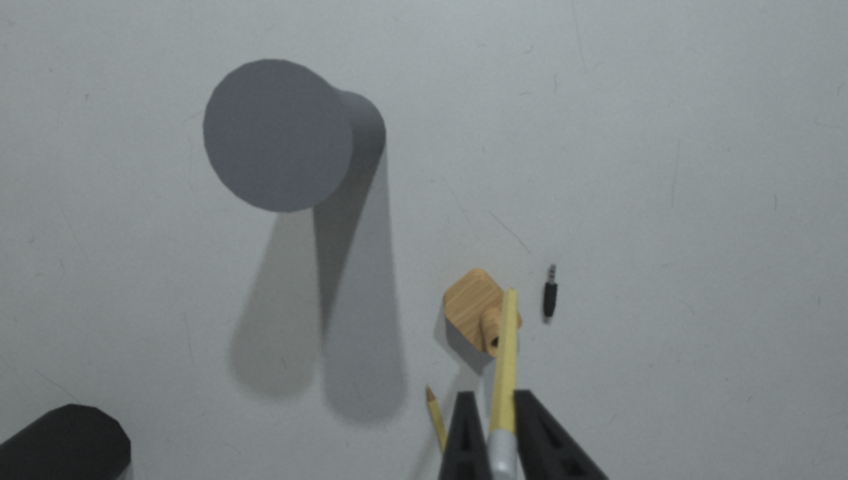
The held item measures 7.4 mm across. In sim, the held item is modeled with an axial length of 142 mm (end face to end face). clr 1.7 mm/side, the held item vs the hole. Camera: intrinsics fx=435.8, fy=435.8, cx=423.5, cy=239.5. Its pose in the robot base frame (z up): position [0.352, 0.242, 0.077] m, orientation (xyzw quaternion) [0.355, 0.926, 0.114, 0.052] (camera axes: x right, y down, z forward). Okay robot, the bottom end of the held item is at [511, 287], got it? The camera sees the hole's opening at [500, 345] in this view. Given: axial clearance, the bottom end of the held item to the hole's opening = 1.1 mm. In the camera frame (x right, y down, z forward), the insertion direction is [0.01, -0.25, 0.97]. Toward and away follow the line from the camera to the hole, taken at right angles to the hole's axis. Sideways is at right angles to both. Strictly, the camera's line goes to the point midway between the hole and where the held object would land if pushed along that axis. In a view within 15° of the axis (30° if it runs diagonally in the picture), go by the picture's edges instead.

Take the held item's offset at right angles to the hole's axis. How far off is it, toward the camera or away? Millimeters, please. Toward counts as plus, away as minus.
+30 mm
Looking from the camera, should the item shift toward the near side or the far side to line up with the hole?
Far side
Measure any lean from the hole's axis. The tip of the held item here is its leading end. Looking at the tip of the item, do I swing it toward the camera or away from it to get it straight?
Toward
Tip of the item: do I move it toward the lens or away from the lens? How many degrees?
Toward the lens, 7.0°
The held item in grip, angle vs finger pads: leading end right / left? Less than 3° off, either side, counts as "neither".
right
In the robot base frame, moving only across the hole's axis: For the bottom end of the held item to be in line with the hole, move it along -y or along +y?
+y
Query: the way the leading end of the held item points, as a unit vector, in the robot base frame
[-0.11, 0.17, -0.98]
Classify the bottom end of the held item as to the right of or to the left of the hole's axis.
right
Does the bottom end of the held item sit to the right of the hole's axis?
yes
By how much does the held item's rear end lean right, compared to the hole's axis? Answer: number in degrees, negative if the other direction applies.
-9.3
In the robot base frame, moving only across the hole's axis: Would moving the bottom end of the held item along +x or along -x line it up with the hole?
+x
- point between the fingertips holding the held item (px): [493, 413]
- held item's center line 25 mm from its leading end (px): [510, 303]
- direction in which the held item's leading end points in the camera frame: [0.21, -0.19, 0.96]
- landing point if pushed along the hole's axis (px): [510, 286]
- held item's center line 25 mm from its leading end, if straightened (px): [520, 306]
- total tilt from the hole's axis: 11.6°
